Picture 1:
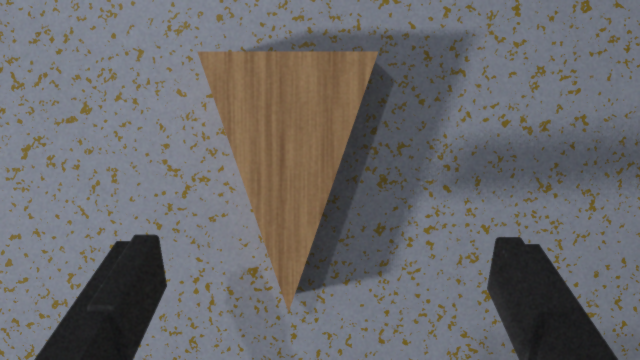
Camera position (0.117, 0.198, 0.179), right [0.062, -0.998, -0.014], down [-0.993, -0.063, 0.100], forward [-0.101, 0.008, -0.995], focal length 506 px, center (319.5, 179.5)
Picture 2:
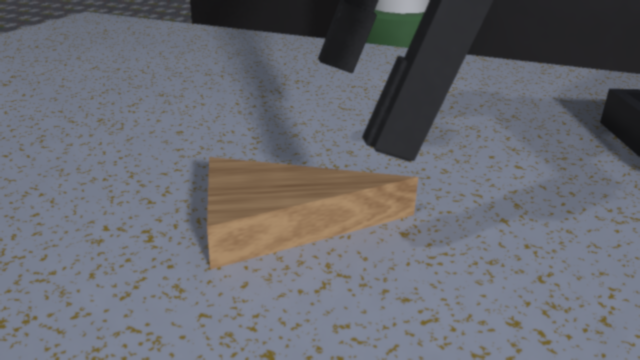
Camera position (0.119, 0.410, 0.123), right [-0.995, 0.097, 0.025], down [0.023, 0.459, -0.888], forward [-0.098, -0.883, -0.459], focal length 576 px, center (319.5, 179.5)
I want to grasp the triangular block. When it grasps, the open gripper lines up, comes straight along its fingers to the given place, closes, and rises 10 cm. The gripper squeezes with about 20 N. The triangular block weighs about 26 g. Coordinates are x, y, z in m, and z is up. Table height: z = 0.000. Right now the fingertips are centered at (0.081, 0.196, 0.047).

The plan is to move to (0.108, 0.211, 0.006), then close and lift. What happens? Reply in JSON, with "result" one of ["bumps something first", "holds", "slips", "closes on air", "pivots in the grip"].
{"result": "holds"}

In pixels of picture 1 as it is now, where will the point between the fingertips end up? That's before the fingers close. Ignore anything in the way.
(287, 151)

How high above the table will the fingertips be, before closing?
0.006 m

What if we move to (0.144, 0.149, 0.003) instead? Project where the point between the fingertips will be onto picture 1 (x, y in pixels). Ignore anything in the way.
(475, 56)

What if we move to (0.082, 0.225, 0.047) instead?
(216, 254)

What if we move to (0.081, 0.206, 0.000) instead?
(297, 226)

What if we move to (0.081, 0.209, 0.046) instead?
(275, 257)

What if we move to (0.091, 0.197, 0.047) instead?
(324, 228)

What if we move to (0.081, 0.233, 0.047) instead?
(188, 253)
